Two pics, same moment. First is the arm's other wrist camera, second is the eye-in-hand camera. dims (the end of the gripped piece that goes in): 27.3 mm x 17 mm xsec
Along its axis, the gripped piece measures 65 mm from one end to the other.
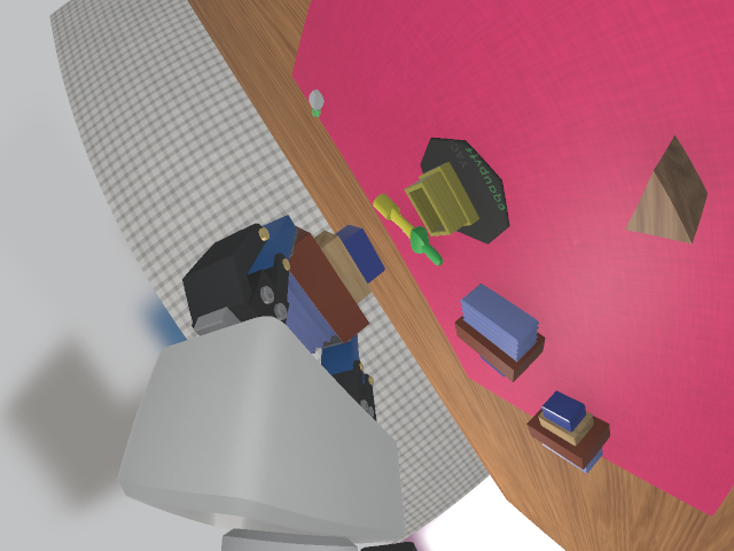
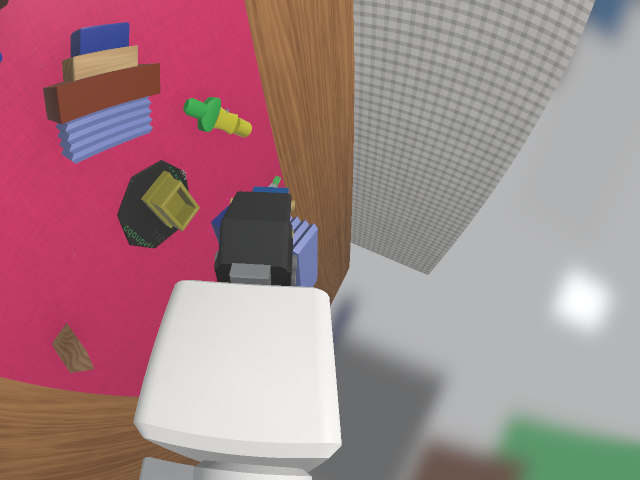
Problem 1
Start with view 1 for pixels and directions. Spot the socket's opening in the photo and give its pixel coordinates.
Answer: (426, 211)

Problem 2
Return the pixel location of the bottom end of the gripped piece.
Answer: (367, 246)

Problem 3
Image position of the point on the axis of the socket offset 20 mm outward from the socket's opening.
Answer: (399, 228)

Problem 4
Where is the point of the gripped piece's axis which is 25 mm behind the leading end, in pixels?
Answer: (330, 273)

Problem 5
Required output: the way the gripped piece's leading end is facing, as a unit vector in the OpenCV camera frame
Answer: [0.77, -0.60, 0.22]

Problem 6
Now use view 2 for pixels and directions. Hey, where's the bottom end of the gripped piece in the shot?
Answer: (224, 228)

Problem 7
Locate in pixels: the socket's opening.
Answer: (181, 207)

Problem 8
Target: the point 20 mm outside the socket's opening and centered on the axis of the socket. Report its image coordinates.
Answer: (200, 217)

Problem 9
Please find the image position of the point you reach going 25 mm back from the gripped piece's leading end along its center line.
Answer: (253, 242)

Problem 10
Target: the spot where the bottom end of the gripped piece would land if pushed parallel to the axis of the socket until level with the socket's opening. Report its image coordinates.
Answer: (183, 208)

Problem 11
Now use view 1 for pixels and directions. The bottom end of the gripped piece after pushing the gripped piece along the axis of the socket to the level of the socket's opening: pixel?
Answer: (424, 208)

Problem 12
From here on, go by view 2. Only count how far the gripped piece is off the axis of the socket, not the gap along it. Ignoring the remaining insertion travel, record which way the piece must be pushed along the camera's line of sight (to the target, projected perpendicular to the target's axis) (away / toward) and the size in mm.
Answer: Toward, 1.9 mm

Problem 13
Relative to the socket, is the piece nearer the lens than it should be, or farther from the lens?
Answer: Farther

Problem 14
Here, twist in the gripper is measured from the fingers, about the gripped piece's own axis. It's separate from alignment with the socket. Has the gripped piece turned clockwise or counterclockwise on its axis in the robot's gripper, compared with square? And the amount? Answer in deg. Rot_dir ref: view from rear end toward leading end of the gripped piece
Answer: 11° counterclockwise

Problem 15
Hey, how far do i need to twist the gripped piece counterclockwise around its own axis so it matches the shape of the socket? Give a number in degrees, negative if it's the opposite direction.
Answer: 14

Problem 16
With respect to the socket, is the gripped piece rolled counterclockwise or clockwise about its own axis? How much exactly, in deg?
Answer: 14° clockwise

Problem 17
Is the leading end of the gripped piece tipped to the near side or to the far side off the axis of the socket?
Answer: far side

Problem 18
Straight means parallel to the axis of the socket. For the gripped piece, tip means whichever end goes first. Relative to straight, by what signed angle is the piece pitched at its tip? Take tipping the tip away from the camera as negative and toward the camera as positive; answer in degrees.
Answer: -3°
